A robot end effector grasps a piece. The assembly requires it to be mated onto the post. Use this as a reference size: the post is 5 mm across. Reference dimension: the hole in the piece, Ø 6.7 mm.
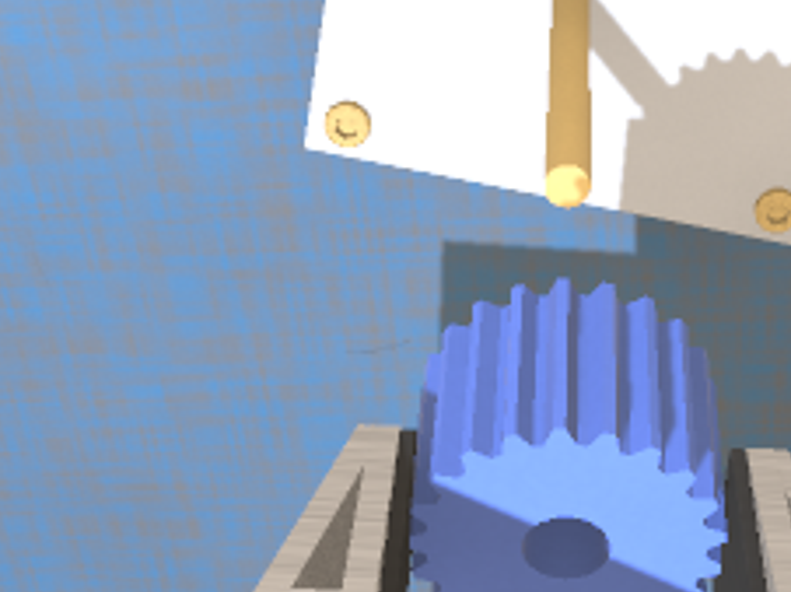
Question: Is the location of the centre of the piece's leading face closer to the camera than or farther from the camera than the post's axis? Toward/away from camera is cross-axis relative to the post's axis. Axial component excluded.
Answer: Closer
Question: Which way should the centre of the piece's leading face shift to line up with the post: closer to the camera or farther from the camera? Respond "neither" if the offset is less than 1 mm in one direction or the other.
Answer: Farther
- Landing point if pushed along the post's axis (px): [572, 131]
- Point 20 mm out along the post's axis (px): [565, 284]
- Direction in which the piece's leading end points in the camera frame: [0.02, -0.68, 0.74]
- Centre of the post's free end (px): [567, 186]
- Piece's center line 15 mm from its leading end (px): [566, 525]
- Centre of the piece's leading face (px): [568, 396]
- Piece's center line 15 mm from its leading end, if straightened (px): [566, 510]
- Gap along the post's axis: 48 mm
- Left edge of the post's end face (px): [543, 186]
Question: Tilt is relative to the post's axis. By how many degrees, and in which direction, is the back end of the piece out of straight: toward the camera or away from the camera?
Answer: 6°, away from the camera
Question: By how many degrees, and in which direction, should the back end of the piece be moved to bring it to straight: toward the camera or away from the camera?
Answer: 6°, toward the camera
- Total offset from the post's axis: 6 mm
